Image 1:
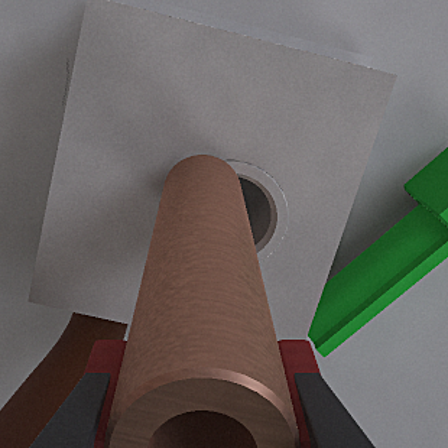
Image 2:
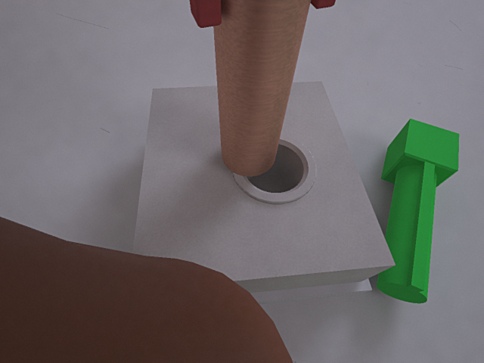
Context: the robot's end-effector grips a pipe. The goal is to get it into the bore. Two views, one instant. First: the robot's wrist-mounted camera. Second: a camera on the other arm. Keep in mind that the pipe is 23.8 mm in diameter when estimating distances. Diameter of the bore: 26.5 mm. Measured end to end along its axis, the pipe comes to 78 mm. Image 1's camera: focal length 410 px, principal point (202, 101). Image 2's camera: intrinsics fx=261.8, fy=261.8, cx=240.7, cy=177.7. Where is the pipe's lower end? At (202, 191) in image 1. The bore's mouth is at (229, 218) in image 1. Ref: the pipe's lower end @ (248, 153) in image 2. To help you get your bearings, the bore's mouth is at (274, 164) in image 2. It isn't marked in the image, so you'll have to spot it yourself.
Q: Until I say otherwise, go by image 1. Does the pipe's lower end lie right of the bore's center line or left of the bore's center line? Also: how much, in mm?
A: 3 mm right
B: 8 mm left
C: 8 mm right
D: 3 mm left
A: B
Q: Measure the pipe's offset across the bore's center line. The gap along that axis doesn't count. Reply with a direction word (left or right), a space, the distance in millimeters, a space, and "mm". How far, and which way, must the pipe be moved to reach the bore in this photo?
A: right 8 mm
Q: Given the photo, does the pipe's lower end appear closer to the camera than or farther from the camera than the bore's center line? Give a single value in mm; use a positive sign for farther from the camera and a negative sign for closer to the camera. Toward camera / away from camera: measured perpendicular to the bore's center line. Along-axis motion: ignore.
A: -9
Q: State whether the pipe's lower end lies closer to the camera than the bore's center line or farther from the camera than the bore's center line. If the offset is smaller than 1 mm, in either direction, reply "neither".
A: closer
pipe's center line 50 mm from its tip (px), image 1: (202, 300)
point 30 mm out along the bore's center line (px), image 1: (237, 277)
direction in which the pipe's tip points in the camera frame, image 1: [0.00, -0.19, 0.98]
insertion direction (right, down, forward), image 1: [0.00, -0.19, 0.98]
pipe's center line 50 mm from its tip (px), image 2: (257, 44)
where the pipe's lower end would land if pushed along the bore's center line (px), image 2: (248, 154)
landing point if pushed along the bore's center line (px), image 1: (202, 191)
